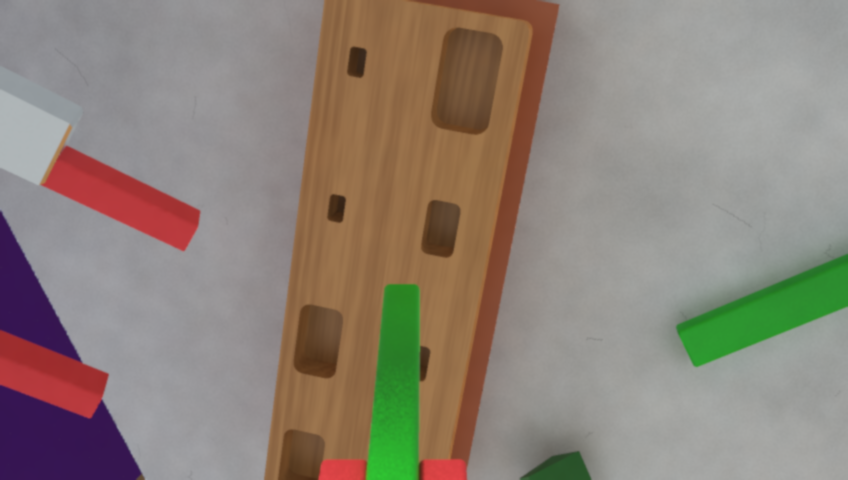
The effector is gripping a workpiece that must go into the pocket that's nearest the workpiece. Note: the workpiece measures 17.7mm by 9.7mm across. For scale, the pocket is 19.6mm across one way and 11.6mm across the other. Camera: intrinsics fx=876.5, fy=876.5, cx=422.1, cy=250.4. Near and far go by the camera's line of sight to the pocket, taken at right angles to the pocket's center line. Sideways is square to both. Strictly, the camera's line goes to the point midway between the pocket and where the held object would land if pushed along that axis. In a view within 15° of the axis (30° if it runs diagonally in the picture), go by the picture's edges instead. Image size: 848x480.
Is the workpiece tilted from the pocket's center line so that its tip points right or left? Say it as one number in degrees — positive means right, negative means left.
-11

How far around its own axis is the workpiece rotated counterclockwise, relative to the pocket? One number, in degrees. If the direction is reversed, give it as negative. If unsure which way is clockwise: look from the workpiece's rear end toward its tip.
9

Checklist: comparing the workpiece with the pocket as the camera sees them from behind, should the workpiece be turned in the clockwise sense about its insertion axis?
Yes
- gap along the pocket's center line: 65.5 mm
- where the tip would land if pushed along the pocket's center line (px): (434, 250)
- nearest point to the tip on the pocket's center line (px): (409, 284)
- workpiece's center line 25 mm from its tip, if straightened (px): (384, 344)
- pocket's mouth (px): (440, 229)

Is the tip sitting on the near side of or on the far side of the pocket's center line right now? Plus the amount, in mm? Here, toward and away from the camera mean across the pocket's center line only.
7.8 mm to the far side

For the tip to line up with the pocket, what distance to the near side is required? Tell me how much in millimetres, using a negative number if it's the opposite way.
7.8
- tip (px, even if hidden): (402, 311)

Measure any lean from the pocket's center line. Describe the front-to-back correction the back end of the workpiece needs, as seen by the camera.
Leaning toward the camera

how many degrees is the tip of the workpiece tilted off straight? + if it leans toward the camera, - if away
+3°
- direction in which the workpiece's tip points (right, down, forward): [0.00, -0.38, 0.92]
